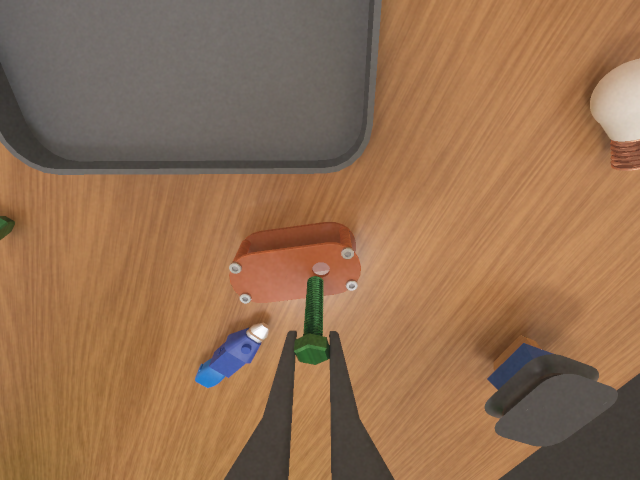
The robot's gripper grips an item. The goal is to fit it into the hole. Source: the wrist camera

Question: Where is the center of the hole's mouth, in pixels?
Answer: (321, 269)
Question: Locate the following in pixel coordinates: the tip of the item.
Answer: (315, 281)
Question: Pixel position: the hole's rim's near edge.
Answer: (321, 262)
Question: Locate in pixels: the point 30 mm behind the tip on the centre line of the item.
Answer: (312, 337)
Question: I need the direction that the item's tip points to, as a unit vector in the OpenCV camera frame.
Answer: [0.02, -0.64, 0.77]
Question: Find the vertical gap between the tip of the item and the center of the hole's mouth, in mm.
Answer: 4.3 mm
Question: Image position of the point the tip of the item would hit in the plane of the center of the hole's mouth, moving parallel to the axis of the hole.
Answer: (315, 276)
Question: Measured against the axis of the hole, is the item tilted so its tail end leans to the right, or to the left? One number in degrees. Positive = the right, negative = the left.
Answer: -1
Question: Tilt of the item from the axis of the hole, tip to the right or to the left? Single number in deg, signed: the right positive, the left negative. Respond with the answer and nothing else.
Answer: 1
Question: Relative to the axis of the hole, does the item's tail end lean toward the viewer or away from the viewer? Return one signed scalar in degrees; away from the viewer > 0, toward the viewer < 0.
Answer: 12
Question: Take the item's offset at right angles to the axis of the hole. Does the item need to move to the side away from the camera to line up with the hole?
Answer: No
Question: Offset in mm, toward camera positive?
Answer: -3.6 mm
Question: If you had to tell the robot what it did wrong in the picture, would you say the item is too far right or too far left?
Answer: I'd say it's too far left.
